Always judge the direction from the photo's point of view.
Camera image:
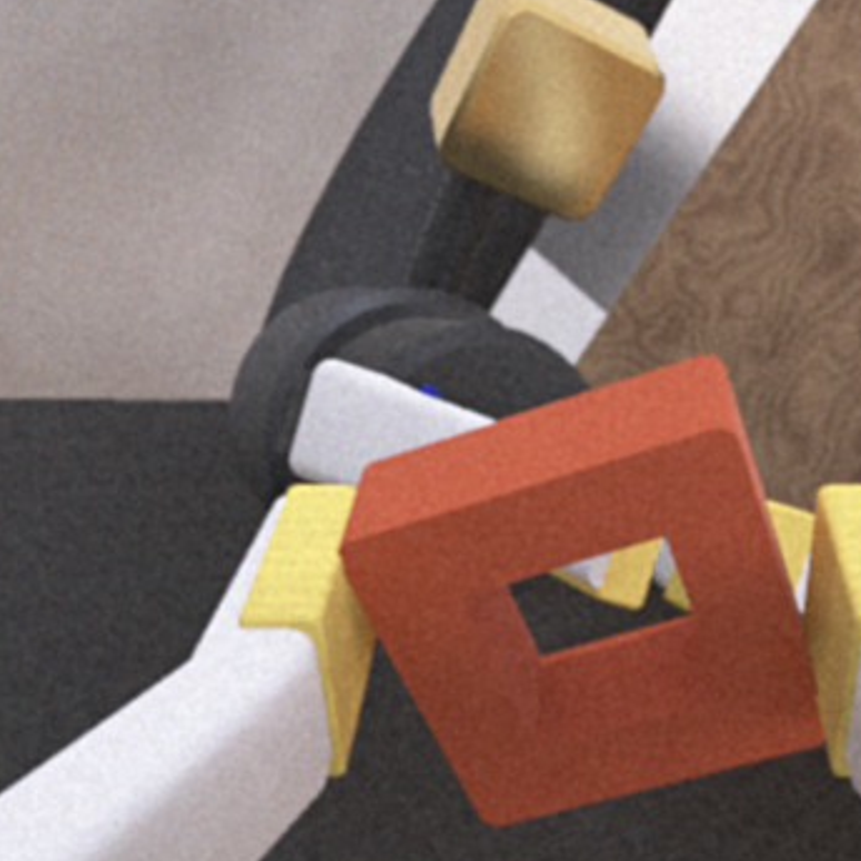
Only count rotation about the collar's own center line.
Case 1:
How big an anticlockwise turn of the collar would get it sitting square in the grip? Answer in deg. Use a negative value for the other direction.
-19.4
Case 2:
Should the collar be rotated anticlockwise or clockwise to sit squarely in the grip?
clockwise
